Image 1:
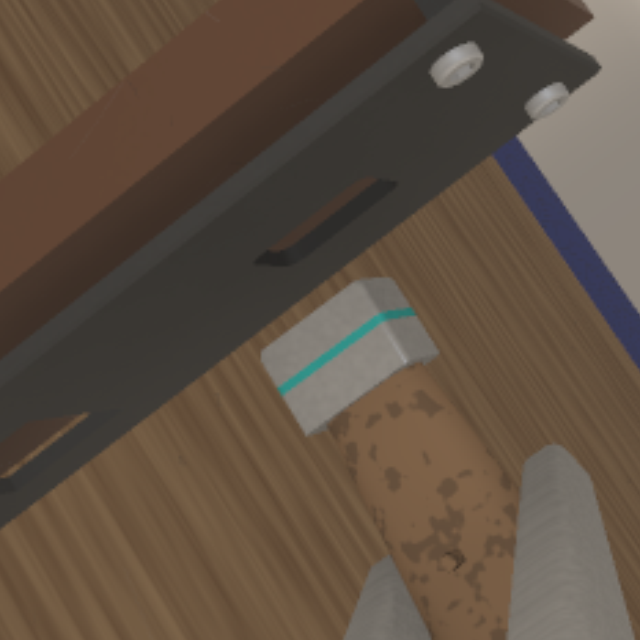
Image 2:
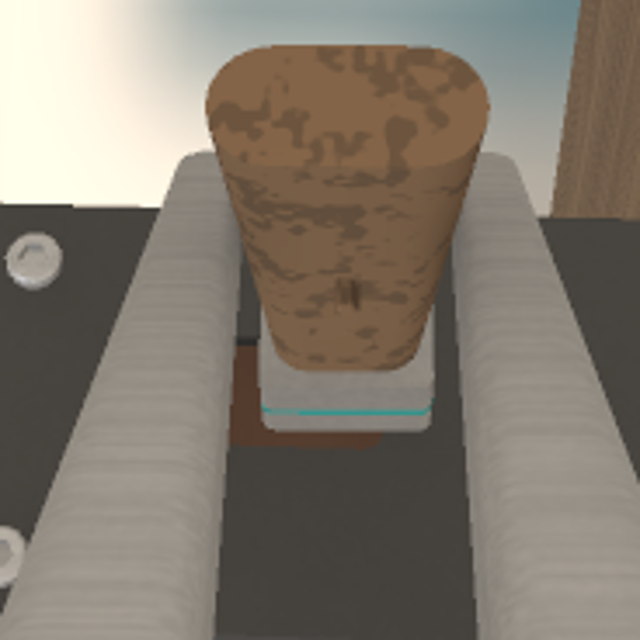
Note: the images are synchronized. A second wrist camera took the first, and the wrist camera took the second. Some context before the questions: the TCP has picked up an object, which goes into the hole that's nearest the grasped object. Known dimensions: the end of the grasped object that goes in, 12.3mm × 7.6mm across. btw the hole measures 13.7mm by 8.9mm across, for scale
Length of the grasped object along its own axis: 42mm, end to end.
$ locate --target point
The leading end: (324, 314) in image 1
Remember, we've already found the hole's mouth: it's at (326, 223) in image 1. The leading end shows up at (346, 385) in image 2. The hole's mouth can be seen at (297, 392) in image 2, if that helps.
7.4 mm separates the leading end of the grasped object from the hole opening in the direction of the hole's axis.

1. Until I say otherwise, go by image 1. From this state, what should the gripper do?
Tilt the object's back end 2° closer to the camera, pivoting on its leading end. Move the object 4.5 mm right. Then push it straight in.
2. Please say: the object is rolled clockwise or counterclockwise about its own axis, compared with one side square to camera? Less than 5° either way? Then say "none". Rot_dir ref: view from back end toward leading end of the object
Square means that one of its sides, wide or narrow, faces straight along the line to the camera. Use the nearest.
Counterclockwise
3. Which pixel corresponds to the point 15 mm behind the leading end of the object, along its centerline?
(411, 455)
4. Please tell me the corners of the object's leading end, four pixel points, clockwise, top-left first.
(257, 353), (356, 279), (390, 276), (295, 346)
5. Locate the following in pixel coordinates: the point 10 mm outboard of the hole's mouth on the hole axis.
(383, 312)
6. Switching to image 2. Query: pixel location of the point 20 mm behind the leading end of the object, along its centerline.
(346, 267)
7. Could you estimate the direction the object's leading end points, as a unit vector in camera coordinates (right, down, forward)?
[0.01, 0.55, 0.83]
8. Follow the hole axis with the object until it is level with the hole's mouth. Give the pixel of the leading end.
(347, 419)
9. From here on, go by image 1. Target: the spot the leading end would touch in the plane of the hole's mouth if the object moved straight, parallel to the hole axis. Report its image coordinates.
(283, 247)
